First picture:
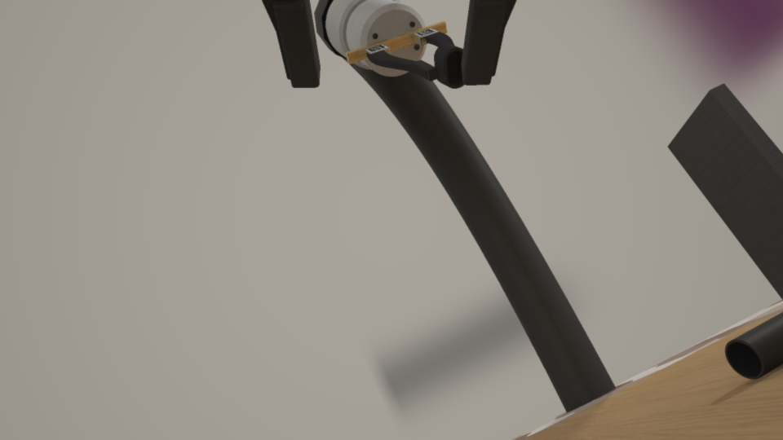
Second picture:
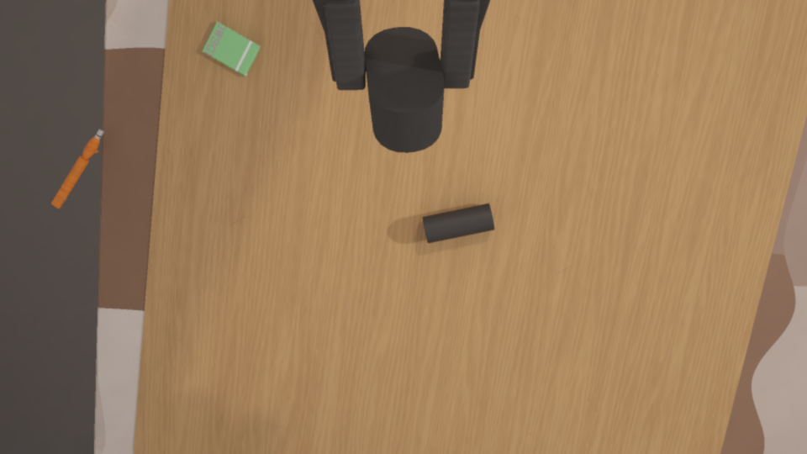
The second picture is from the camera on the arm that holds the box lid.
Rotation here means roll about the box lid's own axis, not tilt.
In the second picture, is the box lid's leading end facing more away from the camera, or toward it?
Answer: away
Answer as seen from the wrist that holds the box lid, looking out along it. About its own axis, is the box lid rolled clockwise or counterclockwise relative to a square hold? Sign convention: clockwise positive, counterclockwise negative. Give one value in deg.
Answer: -7
